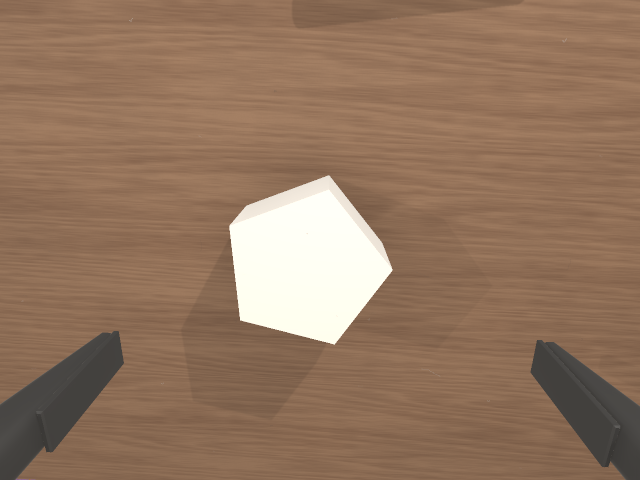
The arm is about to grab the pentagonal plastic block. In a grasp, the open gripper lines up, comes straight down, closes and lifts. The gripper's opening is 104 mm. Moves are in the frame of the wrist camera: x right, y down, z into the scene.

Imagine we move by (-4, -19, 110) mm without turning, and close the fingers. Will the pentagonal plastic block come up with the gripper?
Yes

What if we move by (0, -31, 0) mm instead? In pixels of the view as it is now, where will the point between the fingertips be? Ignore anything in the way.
(325, 227)

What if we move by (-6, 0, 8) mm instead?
(304, 343)

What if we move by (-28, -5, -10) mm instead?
(201, 343)

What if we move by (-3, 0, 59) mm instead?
(315, 311)

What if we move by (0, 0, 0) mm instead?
(326, 351)

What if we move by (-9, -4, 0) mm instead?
(291, 337)

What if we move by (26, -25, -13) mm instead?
(442, 256)

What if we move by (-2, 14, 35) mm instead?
(318, 365)
